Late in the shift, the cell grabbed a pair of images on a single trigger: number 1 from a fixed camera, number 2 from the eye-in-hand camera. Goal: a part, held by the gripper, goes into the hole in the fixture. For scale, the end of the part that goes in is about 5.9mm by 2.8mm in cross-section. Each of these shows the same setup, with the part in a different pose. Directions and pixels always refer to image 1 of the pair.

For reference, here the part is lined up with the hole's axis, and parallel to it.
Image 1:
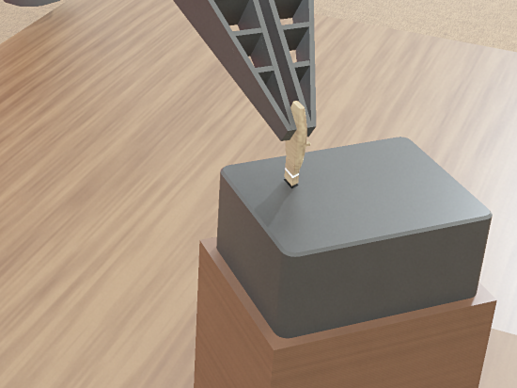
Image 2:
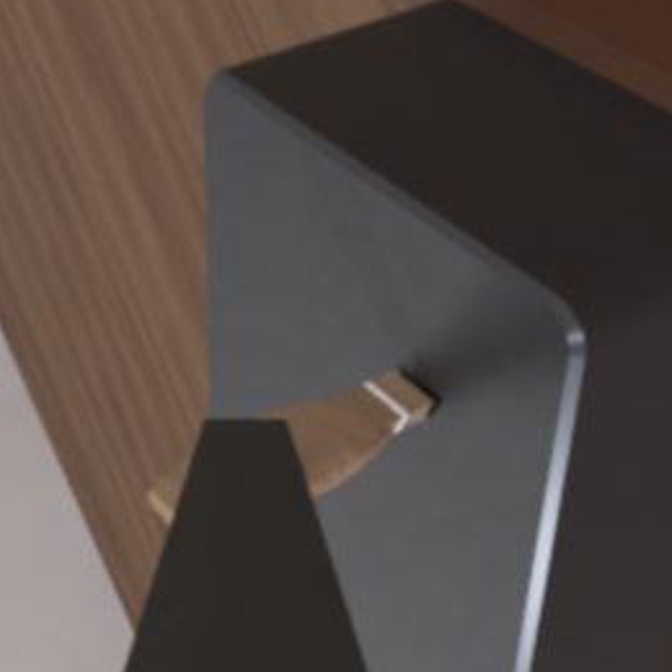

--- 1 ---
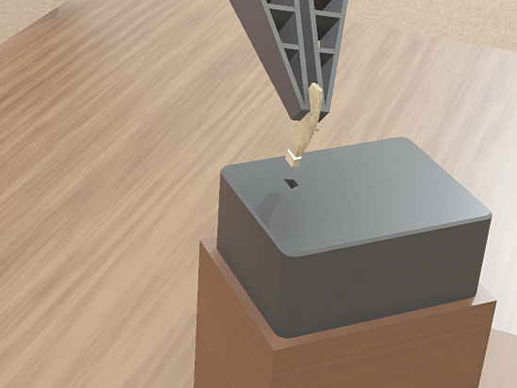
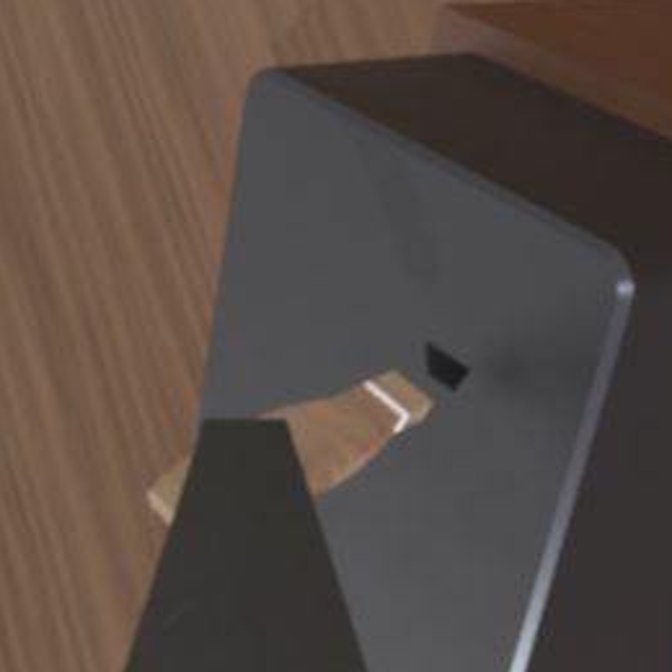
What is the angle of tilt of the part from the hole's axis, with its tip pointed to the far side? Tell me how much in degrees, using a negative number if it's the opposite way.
-5
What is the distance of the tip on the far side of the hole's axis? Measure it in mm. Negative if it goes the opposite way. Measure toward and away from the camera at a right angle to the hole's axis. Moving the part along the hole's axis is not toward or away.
2.3
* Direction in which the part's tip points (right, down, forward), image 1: [-0.23, 0.87, 0.44]
